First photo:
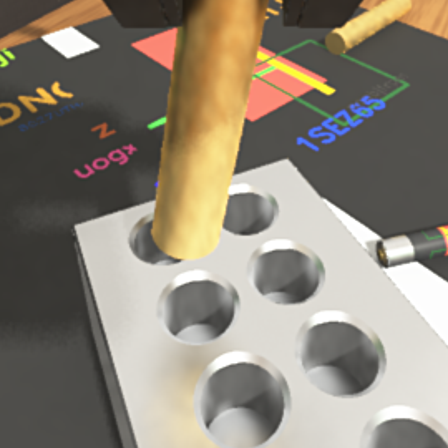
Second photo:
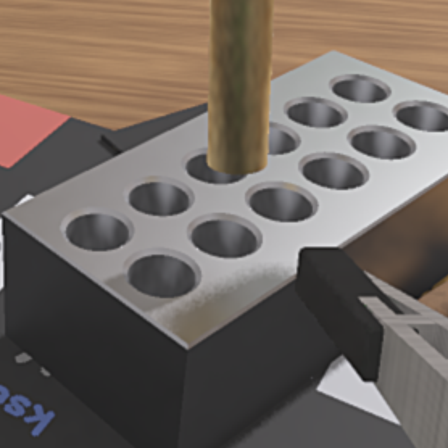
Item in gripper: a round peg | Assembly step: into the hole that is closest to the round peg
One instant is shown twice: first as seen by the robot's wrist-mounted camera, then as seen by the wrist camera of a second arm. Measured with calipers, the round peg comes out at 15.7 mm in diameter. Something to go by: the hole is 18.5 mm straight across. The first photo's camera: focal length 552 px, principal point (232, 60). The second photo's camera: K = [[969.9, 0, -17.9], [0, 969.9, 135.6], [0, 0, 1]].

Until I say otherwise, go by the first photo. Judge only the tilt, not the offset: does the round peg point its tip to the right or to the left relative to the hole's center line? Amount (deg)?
9.1° left
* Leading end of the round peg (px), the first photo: (186, 232)
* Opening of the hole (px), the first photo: (198, 305)
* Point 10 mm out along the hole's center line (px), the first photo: (197, 279)
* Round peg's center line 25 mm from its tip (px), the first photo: (200, 147)
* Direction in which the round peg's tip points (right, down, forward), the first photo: [-0.16, 0.86, 0.48]
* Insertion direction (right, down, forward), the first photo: [0.00, 0.87, 0.49]
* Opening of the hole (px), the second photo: (224, 234)
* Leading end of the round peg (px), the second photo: (237, 162)
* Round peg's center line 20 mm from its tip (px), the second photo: (239, 93)
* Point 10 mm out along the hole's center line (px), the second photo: (227, 206)
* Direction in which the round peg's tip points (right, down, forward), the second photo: [0.08, 0.92, 0.39]
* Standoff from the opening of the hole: 26 mm
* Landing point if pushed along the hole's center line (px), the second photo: (227, 239)
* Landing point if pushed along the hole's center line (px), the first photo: (190, 305)
